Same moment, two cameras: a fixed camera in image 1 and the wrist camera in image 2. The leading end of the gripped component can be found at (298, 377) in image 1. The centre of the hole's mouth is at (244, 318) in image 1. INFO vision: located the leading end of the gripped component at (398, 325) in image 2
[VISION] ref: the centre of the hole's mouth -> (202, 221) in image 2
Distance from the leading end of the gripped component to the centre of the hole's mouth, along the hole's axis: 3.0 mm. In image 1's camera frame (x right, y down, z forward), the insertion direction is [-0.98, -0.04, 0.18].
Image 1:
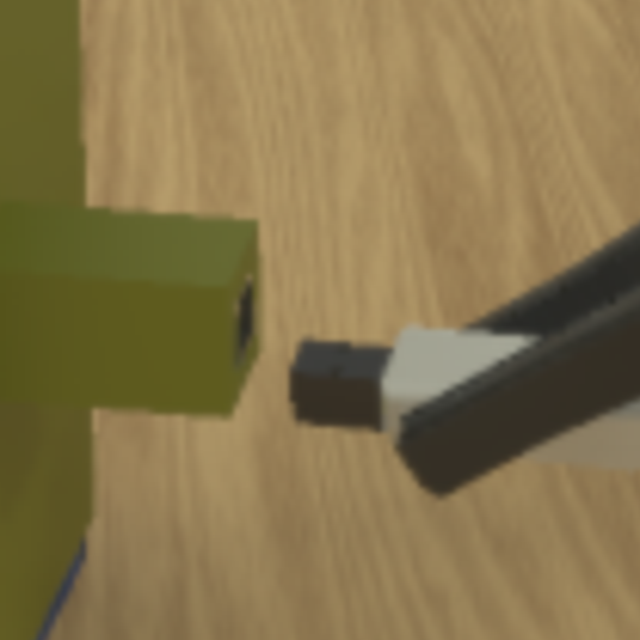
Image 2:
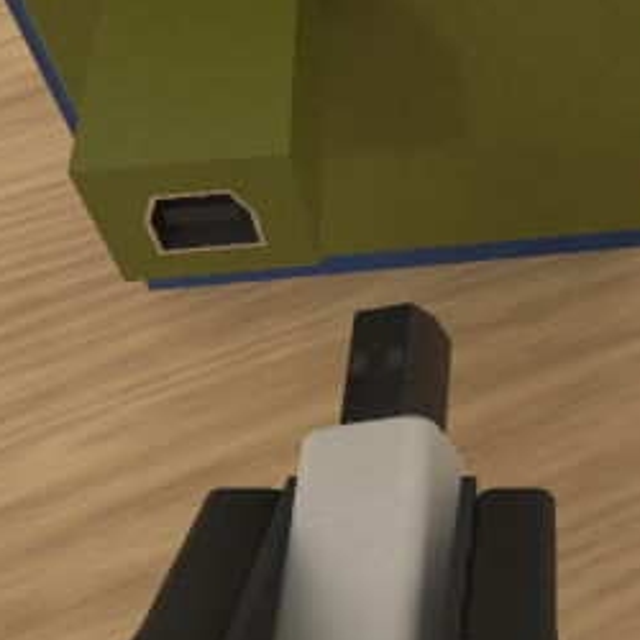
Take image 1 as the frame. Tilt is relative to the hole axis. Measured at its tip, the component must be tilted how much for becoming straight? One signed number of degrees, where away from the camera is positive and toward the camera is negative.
-7°
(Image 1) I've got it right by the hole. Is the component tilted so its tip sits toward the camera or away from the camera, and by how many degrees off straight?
Tip away from the camera, 7°
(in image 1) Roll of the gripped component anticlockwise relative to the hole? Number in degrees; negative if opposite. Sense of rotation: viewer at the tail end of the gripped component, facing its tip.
17
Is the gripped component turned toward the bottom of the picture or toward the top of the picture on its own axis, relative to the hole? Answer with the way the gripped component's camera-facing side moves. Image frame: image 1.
Down
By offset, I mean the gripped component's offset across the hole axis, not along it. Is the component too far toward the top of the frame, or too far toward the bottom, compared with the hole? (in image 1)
Too far toward the bottom
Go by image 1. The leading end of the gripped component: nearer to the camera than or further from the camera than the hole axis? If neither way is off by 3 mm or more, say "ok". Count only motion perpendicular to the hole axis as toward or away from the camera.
Further
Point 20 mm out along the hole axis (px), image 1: (417, 331)
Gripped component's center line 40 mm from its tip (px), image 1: (628, 408)
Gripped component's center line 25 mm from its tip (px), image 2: (370, 603)
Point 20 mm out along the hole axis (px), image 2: (178, 449)
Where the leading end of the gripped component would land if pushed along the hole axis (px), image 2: (397, 297)
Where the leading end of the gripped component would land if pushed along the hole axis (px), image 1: (273, 375)
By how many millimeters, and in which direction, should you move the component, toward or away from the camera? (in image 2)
12.4 mm toward the camera
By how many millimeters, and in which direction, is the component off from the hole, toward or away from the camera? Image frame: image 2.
12.4 mm away from the camera
